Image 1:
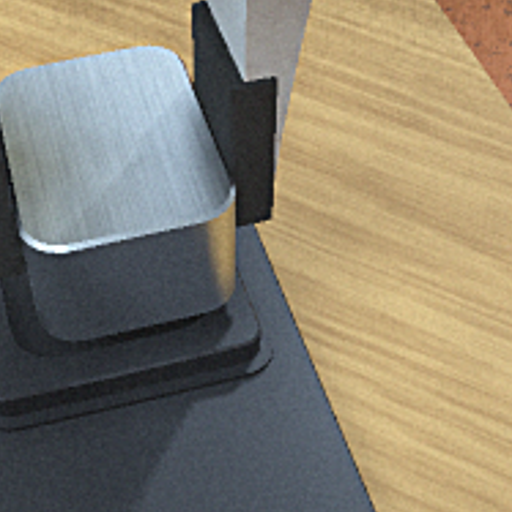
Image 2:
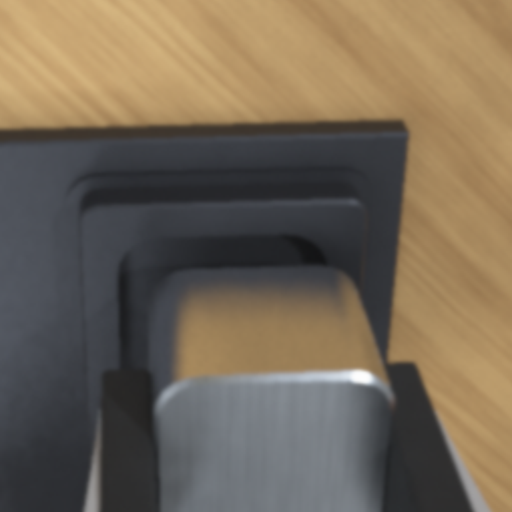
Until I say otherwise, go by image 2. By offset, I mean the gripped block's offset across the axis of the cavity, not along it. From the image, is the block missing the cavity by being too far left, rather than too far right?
No
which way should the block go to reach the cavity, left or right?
left
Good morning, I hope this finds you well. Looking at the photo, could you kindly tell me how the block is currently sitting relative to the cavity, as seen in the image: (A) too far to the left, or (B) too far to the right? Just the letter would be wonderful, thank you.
B
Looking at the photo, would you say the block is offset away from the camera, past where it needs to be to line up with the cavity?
Yes
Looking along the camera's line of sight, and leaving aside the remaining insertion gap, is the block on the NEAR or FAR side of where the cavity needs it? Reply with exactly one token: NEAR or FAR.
FAR
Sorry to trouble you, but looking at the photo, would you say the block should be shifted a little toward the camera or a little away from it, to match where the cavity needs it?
toward
